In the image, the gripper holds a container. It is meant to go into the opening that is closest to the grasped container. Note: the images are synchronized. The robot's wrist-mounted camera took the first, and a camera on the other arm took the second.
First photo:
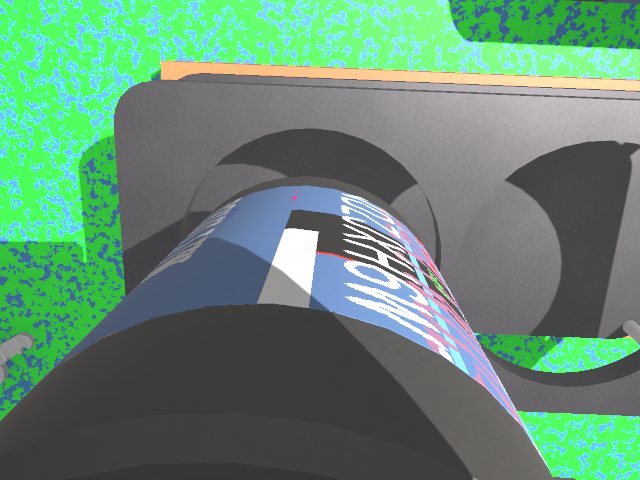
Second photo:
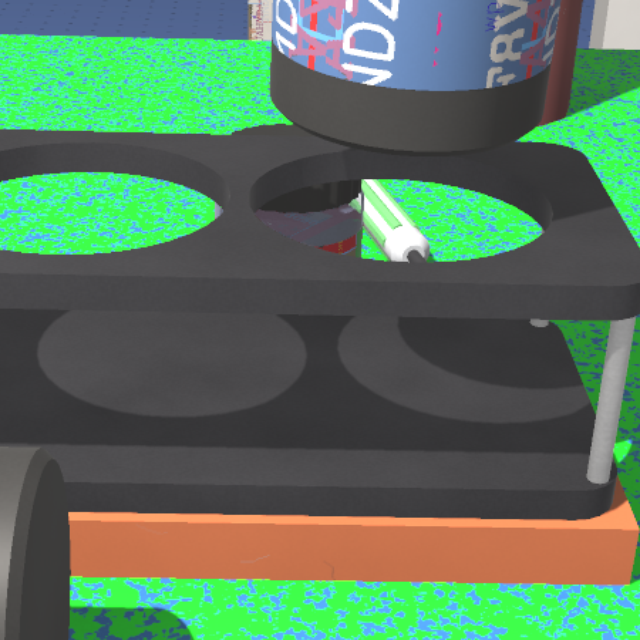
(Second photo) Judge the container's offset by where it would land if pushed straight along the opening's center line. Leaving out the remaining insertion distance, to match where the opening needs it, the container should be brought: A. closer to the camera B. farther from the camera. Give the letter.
A
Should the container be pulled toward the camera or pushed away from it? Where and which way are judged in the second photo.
pulled
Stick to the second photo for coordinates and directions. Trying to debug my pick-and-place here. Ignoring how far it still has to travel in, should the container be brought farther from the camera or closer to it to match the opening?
Closer
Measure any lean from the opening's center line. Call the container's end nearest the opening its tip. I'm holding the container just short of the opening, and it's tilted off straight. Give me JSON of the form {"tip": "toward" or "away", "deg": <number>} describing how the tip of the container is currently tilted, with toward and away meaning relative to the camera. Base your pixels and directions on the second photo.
{"tip": "away", "deg": 3.1}
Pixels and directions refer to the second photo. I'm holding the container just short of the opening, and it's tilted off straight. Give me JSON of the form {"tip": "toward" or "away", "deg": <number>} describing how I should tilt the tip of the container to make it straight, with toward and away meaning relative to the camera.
{"tip": "toward", "deg": 3.1}
